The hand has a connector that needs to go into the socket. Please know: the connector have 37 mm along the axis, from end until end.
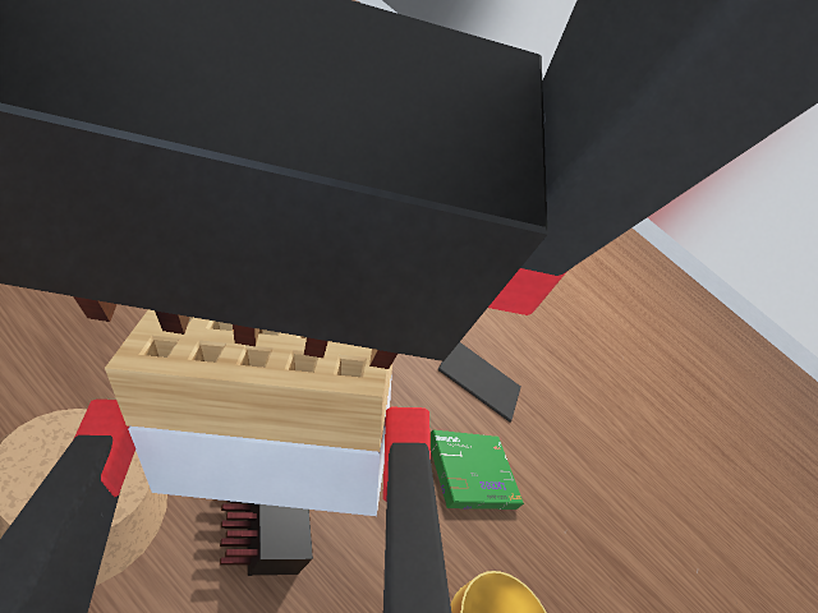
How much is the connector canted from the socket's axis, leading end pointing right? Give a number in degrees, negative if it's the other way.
-3
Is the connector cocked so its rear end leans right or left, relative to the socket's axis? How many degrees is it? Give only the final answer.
3 deg right
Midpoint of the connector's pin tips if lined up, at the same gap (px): [247, 227]
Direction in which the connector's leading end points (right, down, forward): [-0.24, 0.44, 0.87]
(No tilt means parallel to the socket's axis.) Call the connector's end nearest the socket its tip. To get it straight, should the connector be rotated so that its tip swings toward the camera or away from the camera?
Toward the camera
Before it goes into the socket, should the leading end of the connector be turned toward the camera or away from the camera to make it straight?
toward
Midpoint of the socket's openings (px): [262, 340]
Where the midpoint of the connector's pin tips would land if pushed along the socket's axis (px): [271, 425]
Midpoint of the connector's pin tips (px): [255, 305]
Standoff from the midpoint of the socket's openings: 22 mm
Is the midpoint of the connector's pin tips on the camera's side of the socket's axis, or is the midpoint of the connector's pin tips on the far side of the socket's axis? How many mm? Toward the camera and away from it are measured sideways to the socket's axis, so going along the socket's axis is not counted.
19 mm to the camera's side
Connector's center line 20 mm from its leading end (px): [252, 208]
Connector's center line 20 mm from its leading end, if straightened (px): [233, 146]
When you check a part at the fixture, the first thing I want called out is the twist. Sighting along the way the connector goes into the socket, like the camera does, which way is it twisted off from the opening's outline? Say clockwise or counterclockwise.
counterclockwise
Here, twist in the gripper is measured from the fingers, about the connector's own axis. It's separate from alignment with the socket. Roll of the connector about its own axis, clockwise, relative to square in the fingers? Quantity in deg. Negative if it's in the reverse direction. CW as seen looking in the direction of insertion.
0
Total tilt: 27 deg
